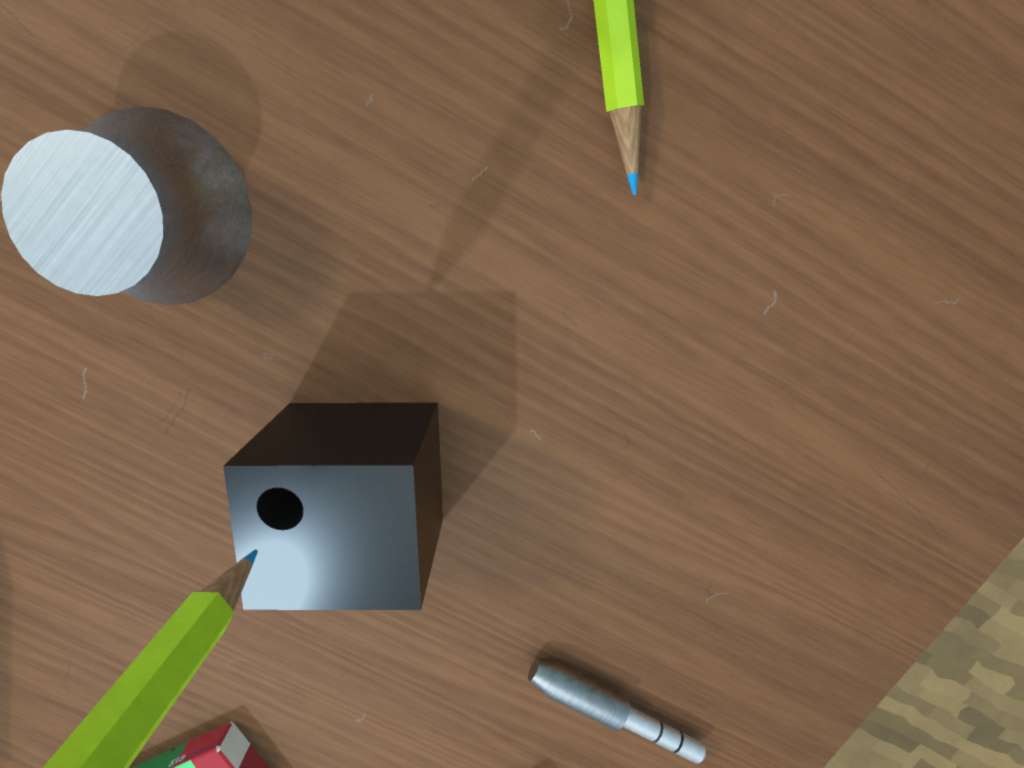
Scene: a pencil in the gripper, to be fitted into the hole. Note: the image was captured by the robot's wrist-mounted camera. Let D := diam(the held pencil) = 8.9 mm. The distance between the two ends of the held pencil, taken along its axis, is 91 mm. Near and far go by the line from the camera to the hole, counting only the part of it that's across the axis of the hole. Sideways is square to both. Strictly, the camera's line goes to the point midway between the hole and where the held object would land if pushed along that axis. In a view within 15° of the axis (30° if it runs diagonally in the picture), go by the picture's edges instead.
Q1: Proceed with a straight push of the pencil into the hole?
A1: No. Shift the pencil 1.1 mm left. Then push it straight in.

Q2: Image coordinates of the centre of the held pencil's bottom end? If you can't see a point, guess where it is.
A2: (255, 551)

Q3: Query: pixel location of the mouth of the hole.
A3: (280, 509)

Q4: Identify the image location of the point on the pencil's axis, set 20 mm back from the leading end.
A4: (208, 612)

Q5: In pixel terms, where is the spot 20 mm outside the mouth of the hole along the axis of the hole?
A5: (244, 557)

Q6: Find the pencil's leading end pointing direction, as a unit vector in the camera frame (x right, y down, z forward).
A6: [0.04, -0.28, 0.96]

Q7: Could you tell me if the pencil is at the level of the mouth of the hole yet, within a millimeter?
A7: no

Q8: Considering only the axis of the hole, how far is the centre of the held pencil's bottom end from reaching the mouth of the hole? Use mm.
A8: 16.3 mm

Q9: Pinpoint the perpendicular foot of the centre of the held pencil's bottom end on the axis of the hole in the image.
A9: (251, 547)

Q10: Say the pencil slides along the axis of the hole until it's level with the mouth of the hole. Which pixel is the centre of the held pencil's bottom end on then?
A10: (283, 512)
